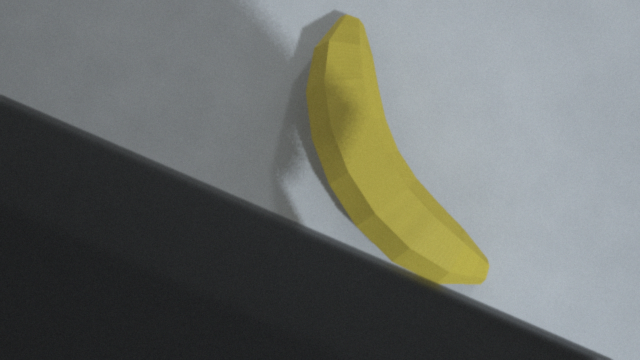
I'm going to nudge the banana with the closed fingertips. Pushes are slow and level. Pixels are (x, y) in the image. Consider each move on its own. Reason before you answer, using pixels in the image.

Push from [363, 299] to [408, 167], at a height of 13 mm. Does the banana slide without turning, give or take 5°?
Center of mass: [376, 161]
Looking along the push, its line passes 11 mm right of the center of mass.
Pushing on the right turns it counterclockwise.
Answer: No

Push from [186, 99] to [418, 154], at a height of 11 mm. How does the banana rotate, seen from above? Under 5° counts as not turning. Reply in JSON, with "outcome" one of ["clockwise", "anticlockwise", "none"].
Center of mass: [376, 161]
Looking along the push, its line passes 6 mm left of the center of mass.
Pushing on the left turns it clockwise.
Answer: {"outcome": "clockwise"}

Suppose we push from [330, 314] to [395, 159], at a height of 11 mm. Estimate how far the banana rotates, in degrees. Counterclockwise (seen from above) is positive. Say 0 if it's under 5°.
Center of mass: [376, 161]
Looking along the push, its line passes 6 mm right of the center of mass.
Pushing on the right turns it counterclockwise.
Answer: 24
